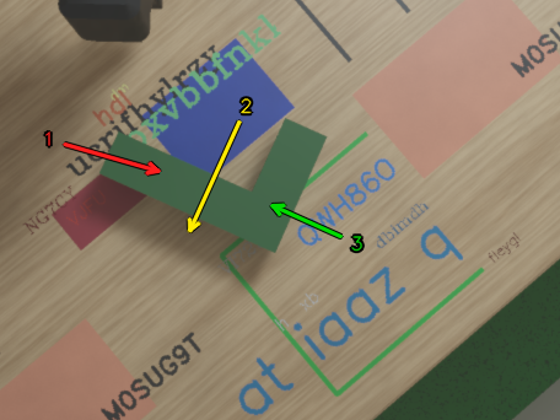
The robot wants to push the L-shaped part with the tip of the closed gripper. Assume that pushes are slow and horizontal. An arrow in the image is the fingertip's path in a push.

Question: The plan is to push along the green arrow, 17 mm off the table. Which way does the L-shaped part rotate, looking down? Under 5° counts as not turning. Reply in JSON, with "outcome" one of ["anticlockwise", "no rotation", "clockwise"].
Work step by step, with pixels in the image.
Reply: The push goes from [340, 236] to [272, 205].
In the image, it goes mostly left.
The center of mass is at [224, 185].
The push's line passes through the center of mass.
Pushing left, through the center of mass, slides it with almost no turn.
Answer: {"outcome": "no rotation"}
